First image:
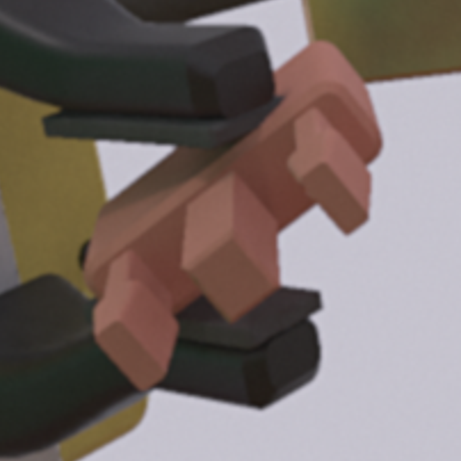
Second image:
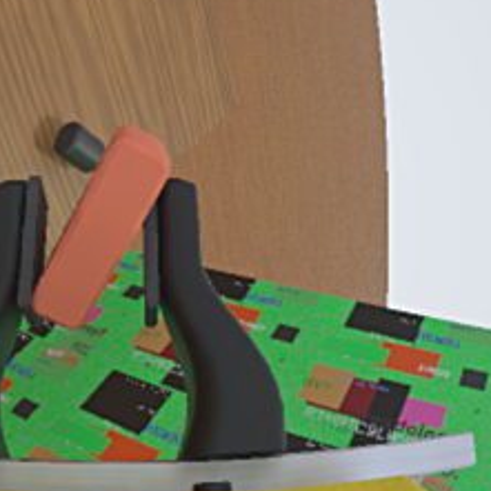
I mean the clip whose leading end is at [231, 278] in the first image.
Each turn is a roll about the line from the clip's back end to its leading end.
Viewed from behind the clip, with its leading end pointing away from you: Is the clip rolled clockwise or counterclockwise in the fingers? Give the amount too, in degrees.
Clockwise, 28.9°

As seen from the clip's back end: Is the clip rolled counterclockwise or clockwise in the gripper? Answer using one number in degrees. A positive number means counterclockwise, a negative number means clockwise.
-28.9

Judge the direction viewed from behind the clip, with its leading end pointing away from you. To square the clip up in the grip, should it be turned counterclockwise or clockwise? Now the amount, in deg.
Counterclockwise, 28.9°

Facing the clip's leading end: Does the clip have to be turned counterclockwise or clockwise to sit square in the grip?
Clockwise
